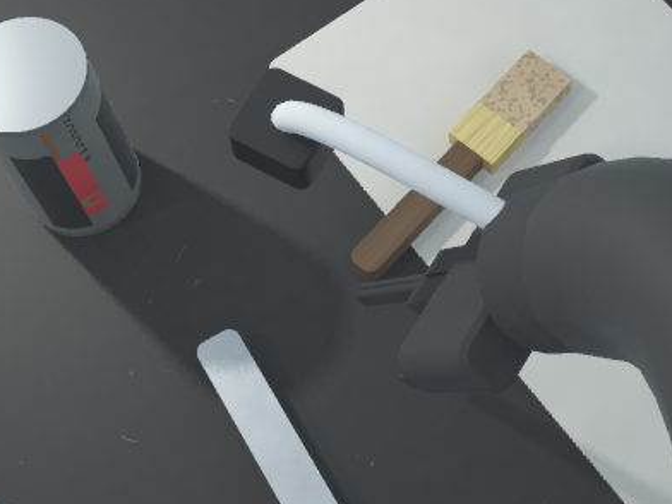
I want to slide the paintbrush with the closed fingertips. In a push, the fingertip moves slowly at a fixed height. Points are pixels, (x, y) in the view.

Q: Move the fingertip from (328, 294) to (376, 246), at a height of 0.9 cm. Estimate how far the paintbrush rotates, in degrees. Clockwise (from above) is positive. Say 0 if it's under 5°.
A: 0
